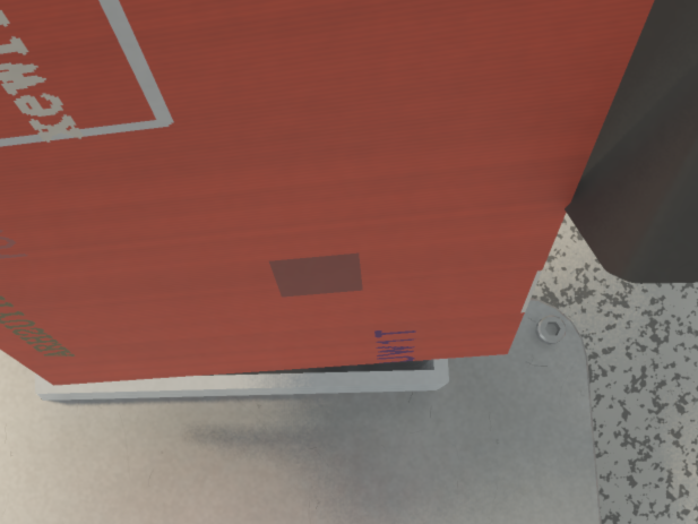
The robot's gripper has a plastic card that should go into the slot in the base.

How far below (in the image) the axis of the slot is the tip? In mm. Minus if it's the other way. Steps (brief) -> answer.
Tip at (270, 367), slot at (241, 368)
Gap along the axis ≈ 23.3 mm
Pushed straight in, it lands at (257, 399)
Its miss has a component of 31.2 px toward the bottom of the picture
Scale that way ≈ 6.91 px/mm
Offset = 31.2 / 6.91 = 4.5 mm
Answer: 4.5
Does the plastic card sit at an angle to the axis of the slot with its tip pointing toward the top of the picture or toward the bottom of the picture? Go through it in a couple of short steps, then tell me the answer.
Tip at (270, 367)
50 mm back along its center line: (182, 195)
If it were straight, that would be at (328, 226)
The difference has a component of 37.2 px toward the top of the picture
At about 13.77 px/mm, that's 37.2 / 13.77 = 2.7 mm
Its rear end leans asin(2.7 / 50) = 3° that way, so its tip points toward the bottom of the picture
Answer: down
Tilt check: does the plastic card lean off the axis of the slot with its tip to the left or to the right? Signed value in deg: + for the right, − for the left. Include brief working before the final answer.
Tip at (270, 367)
50 mm back along its center line: (182, 195)
If it were straight, that would be at (328, 226)
The difference has a component of 143.9 px to the left
At about 14.34 px/mm, that's 143.9 / 14.34 = 10.0 mm
Its rear end leans asin(10.0 / 50) = 12° that way, so its tip points to the right
Answer: 12
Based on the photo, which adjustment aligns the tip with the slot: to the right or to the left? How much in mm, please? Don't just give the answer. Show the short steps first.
Tip at (270, 367), slot at (241, 368)
Gap along the axis ≈ 23.3 mm
Pushed straight in, it lands at (257, 399)
Its miss has a component of 15.7 px to the right
Scale that way ≈ 7.02 px/mm
Offset = 15.7 / 7.02 = 2.2 mm
Answer: left, 2.2 mm
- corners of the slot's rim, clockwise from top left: (52, 366), (430, 356), (431, 369), (52, 379)
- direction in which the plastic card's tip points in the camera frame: [0.20, 0.19, 0.96]
